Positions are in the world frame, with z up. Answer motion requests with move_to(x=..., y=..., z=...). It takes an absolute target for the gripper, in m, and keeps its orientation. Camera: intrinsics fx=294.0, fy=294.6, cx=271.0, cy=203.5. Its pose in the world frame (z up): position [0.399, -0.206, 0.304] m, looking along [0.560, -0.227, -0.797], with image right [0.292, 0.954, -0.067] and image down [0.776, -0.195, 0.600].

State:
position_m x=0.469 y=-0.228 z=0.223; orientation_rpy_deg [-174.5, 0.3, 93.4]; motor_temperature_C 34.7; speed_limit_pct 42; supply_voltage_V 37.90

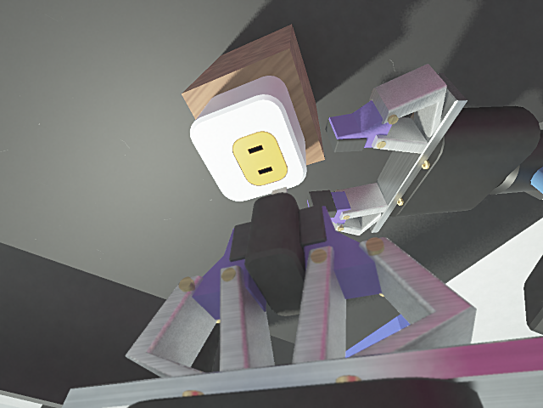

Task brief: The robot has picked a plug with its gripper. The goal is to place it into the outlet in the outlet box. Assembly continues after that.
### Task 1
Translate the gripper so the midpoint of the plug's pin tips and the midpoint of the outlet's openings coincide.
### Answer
move_to(x=0.463, y=-0.240, z=0.192)
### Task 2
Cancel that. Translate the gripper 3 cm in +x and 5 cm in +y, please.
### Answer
move_to(x=0.499, y=-0.178, z=0.223)
